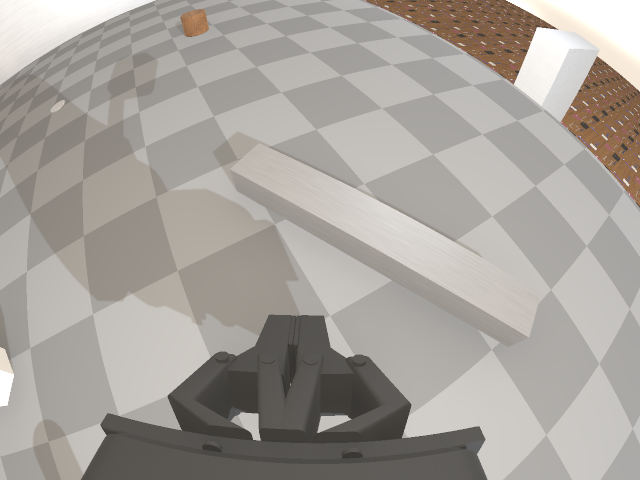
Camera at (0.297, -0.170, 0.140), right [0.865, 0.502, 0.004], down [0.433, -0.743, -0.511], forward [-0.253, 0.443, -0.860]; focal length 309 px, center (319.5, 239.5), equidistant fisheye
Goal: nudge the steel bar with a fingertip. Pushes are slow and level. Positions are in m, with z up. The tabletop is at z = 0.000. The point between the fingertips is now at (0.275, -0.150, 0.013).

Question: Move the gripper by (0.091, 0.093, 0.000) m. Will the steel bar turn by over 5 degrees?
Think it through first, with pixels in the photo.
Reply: The push goes from (296, 335) to (531, 258).
In the photo, it goes mostly right.
The center of mass is at (379, 237).
The push's line passes below the center of mass.
Pushing right, below the center of mass, turns it counterclockwise.
Answer: Yes
